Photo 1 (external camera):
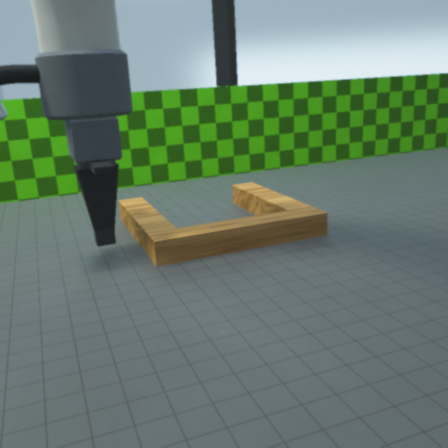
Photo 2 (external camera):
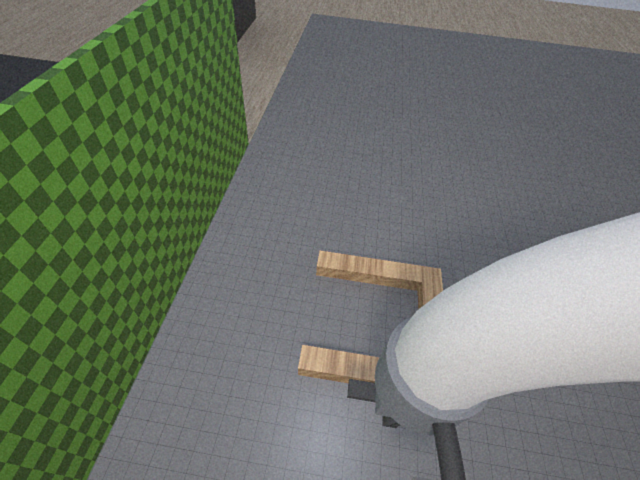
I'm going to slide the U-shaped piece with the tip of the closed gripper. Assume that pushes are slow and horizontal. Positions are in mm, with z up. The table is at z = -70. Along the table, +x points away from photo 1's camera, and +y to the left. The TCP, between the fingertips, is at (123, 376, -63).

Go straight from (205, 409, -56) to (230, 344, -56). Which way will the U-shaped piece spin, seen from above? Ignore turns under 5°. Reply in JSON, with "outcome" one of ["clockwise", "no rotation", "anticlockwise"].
{"outcome": "clockwise"}
